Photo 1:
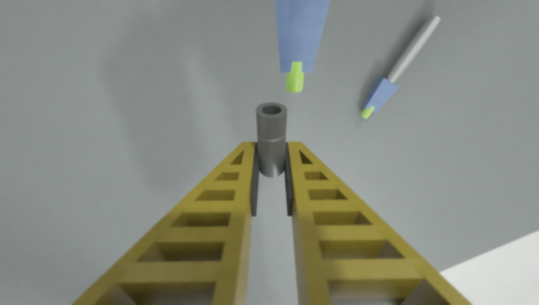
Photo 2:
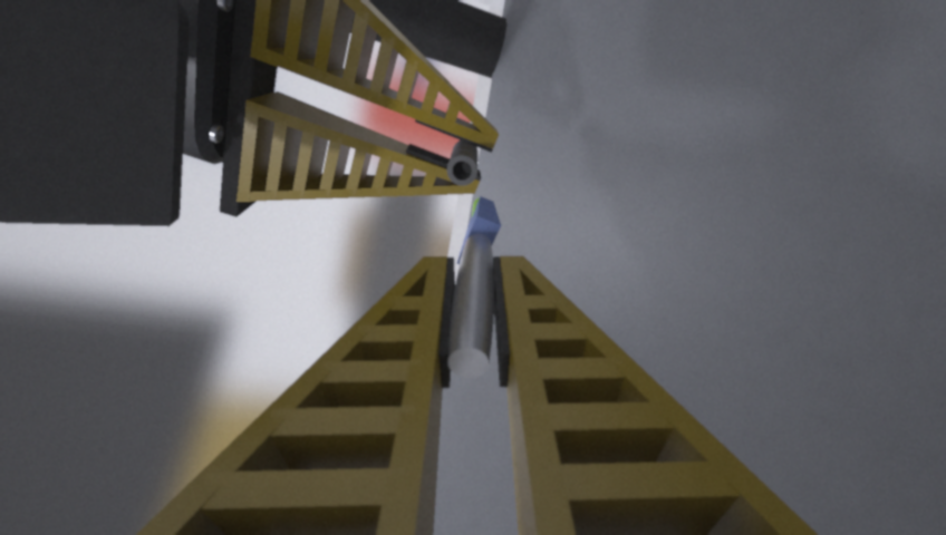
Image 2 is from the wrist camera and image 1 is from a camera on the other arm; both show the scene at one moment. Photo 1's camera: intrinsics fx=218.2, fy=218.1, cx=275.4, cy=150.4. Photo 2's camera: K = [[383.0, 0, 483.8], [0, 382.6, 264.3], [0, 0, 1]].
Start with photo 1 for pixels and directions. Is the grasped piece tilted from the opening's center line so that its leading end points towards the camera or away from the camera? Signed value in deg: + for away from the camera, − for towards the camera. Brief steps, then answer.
If it were straight, the grasped piece would be seen about 66° from end-on
It's seen about 65° from end-on
Its rear end leans 66 - 65 = 1° towards the camera, so its leading end points away from the camera
So: 1

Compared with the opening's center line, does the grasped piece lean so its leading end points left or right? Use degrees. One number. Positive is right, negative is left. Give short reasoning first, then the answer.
Leading end at (293, 89)
20 mm back along its center line: (300, 13)
If it were straight, that would be at (299, 12)
The difference has a component of 1.2 px right
At about 4.04 px/mm, that's 1.2 / 4.04 = 0.3 mm
Its rear end leans asin(0.3 / 20) = 1° that way, so its leading end points left
So: -1

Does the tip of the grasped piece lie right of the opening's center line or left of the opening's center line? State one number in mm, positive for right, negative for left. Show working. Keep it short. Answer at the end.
Leading end at (293, 89), opening at (271, 109)
Gap along the axis ≈ 2.1 mm
Pushed straight in, it lands at (293, 95)
Its miss has a component of 21.5 px right
Scale that way ≈ 3.36 px/mm
Offset = 21.5 / 3.36 = 6.4 mm
So: 6.4

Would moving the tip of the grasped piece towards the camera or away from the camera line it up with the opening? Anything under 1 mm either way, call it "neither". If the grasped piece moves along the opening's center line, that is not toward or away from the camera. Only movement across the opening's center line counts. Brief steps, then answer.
Photo 1: leading end at (293, 89), opening at (271, 109)
Photo 2: leading end at (481, 205), opening at (462, 170)
Let g be the gap along the axis, d the offset away from photo 1's camera, and s the offset to the right in photo 1
s ≈ 6.4 mm
In photo 1 it looks 6.2 mm out along the axis: 0.88 g + 0.48 d - 0.03 s = 6.2
In photo 2 it looks 7.4 mm across the axis (right is positive): 0.97 d - 0.25 s = 7.4
Solving: g = 2.2 mm, d = 9.3 mm
So: Towards
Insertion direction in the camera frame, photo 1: [-0.01, 0.77, 0.64]
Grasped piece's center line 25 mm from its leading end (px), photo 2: (478, 241)
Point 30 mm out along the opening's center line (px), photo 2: (456, 207)
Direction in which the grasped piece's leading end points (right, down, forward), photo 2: [0.02, -0.49, 0.87]
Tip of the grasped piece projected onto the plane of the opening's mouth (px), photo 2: (481, 202)
